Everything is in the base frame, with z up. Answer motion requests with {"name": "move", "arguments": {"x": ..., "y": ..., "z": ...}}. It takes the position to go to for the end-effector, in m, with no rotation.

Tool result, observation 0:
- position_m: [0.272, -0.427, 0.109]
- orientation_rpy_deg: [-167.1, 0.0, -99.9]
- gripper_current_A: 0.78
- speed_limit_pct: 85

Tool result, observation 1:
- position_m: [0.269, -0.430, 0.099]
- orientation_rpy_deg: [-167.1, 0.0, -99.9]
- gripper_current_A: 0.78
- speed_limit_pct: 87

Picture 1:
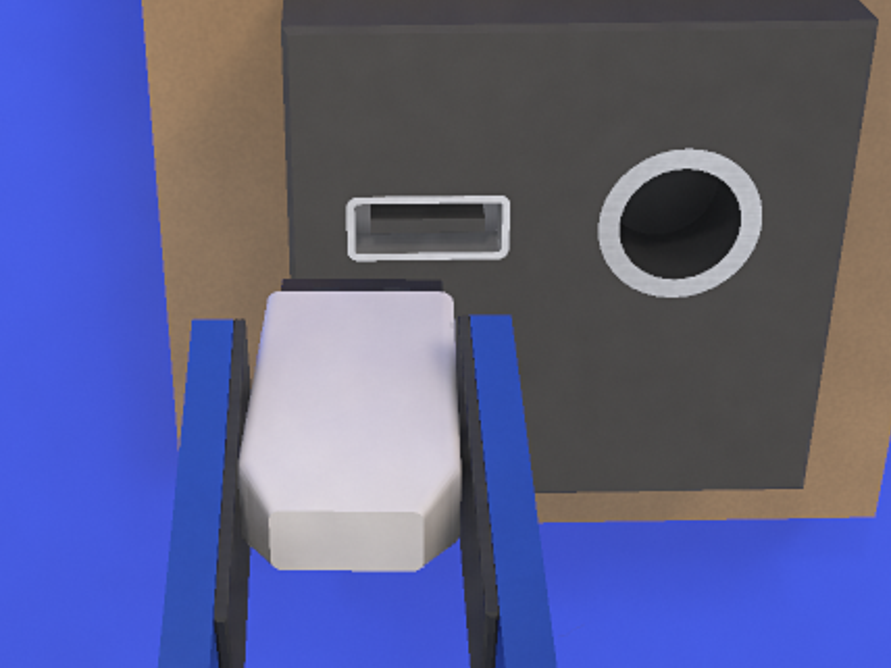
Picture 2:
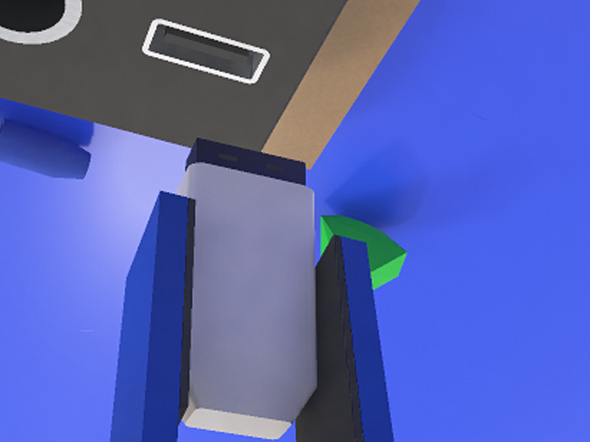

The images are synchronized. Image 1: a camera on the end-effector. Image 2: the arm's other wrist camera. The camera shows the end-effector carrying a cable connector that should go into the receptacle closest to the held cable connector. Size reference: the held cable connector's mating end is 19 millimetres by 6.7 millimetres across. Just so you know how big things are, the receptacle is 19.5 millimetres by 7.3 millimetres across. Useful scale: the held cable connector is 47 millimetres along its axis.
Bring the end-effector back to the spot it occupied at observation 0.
{"name": "move", "arguments": {"x": 0.272, "y": -0.427, "z": 0.109}}
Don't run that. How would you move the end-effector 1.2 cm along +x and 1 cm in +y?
{"name": "move", "arguments": {"x": 0.281, "y": -0.420, "z": 0.099}}
